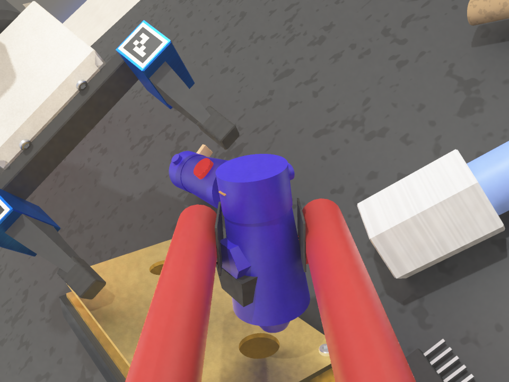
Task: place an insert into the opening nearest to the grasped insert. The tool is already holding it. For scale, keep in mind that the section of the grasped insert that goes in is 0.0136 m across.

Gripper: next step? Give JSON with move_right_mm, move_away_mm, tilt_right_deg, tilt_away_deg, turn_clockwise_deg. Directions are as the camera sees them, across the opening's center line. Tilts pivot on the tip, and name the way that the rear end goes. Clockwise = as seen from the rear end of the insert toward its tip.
{"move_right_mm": -5.8, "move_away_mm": -0.2, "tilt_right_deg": 4, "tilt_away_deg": 4, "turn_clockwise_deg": 0}
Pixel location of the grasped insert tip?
(274, 323)
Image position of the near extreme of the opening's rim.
(259, 358)
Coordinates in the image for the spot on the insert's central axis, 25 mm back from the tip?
(265, 260)
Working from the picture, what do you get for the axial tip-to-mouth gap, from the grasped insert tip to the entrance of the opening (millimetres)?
8.3
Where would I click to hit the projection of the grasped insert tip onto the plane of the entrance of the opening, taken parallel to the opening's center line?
(275, 343)
